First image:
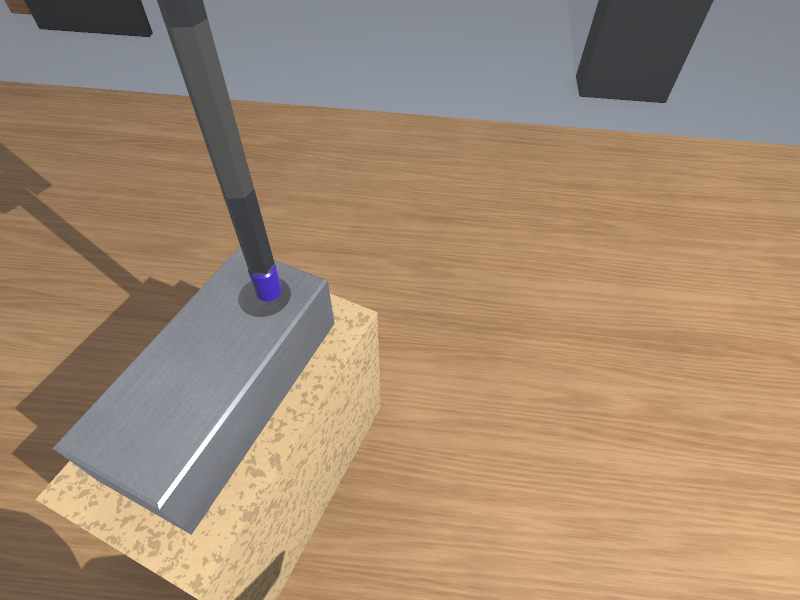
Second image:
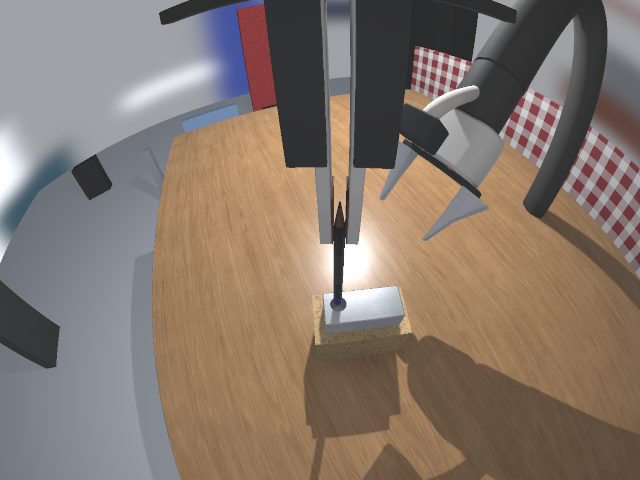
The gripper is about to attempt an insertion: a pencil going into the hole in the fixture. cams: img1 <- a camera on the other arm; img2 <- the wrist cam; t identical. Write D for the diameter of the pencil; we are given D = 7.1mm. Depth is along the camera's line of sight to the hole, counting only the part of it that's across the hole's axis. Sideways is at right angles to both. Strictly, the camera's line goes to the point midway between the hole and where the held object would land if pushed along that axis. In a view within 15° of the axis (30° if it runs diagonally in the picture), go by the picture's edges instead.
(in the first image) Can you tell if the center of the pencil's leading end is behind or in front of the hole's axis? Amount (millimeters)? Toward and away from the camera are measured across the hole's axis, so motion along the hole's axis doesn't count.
in front, 0.8 mm

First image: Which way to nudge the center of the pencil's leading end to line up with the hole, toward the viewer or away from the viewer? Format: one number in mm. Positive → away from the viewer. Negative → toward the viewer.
+0.8
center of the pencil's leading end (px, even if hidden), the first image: [269, 293]
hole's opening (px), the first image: [264, 295]
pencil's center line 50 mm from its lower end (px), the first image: [221, 135]
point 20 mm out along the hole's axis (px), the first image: [248, 245]
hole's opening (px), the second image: [338, 304]
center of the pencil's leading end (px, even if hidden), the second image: [337, 301]
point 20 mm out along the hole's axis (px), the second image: [338, 293]
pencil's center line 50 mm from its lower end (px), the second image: [338, 270]
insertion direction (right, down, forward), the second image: [0.05, 0.64, 0.76]
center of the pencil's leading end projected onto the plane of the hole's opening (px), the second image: [337, 302]
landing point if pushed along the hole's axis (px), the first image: [270, 296]

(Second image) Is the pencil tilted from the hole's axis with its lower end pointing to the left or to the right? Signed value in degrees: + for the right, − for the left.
0
